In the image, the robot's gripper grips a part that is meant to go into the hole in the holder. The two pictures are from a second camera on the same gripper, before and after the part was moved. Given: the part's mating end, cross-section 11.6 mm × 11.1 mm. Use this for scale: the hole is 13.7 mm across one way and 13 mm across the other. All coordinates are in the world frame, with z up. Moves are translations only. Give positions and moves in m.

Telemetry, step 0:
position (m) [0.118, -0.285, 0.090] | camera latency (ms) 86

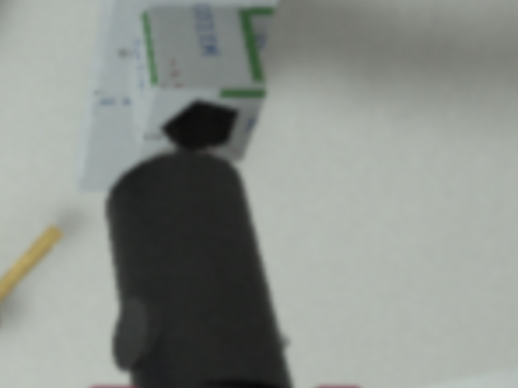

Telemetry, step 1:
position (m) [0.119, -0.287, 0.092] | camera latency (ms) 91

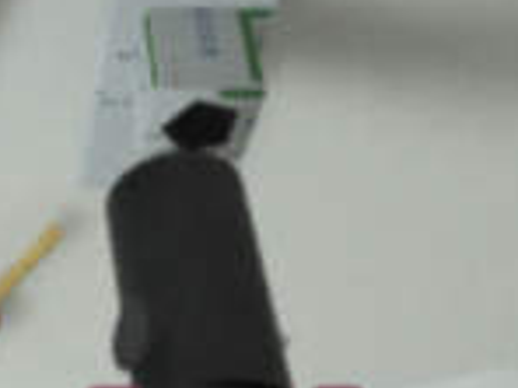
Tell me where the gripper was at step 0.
[0.118, -0.285, 0.090]
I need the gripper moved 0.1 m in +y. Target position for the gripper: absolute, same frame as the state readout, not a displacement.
[0.119, -0.187, 0.092]
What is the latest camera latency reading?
91 ms
